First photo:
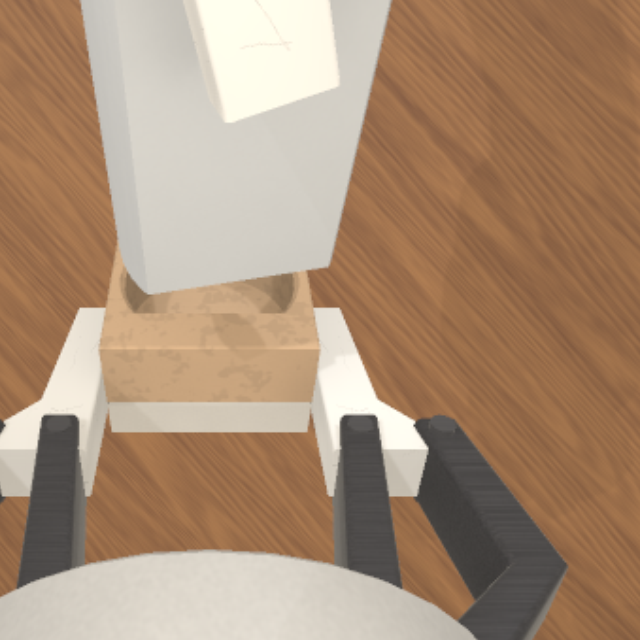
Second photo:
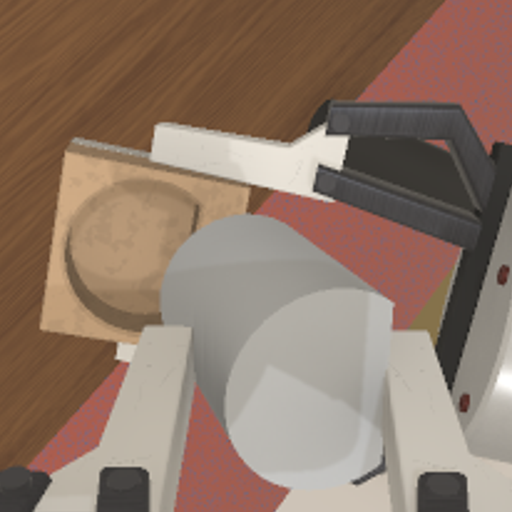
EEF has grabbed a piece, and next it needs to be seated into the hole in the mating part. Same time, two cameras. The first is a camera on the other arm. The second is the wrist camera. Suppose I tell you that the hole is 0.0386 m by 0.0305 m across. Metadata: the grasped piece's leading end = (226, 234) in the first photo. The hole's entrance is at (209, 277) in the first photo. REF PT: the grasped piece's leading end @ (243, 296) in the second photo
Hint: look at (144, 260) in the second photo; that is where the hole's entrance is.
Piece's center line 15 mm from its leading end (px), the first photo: (228, 168)
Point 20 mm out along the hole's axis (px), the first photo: (209, 202)
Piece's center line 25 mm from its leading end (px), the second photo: (278, 336)
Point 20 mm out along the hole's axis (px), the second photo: (143, 282)
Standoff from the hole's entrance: 27.8 mm
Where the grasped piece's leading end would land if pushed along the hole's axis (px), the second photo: (232, 264)
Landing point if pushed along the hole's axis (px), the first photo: (223, 345)
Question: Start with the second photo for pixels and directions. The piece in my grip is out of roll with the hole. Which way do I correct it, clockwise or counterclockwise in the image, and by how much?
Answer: Clockwise, by 11°.
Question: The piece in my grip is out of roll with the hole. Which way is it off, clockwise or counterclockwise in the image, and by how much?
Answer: Counterclockwise, by 11°.
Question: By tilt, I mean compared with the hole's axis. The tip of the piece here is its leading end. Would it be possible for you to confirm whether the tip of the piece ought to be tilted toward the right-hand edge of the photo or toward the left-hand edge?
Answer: It ought to be tilted toward the right-hand edge.
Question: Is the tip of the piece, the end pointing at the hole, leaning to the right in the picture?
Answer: No
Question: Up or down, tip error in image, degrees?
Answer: Up 2°
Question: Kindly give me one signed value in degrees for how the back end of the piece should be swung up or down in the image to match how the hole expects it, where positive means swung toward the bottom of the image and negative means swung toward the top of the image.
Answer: -2°
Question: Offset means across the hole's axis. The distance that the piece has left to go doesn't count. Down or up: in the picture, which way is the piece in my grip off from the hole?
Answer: down
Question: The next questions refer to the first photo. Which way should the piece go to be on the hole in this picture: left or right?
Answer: left
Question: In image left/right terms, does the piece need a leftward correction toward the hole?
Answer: Yes
